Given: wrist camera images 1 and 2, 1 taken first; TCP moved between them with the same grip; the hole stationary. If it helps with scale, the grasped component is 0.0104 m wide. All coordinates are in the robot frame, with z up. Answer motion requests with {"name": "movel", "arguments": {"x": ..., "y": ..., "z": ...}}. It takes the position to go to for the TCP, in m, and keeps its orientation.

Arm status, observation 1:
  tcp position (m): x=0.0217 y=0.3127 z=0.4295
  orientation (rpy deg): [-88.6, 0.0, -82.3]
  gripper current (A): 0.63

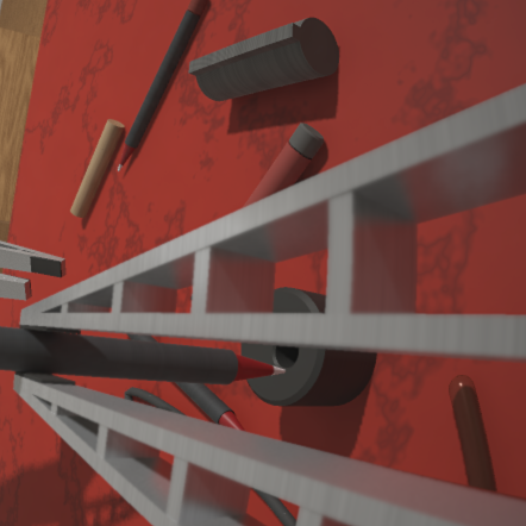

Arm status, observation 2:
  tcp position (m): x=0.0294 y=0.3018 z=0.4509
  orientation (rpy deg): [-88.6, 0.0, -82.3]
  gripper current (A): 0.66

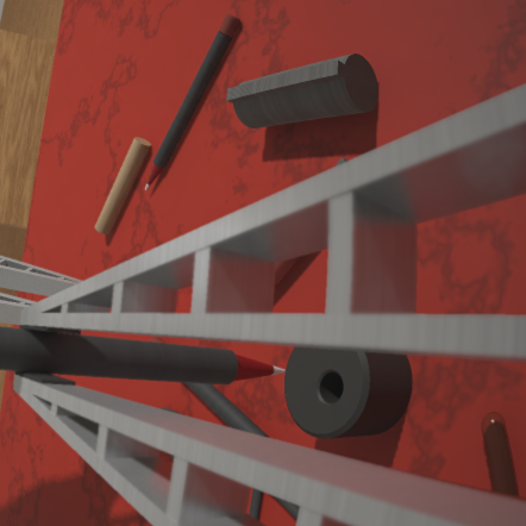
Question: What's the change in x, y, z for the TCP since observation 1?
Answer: x=0.0077 y=-0.0109 z=0.0214
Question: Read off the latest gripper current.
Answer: 0.66 A
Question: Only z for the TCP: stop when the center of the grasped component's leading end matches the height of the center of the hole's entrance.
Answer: {"name": "movel", "arguments": {"x": 0.0294, "y": 0.3018, "z": 0.4129}}
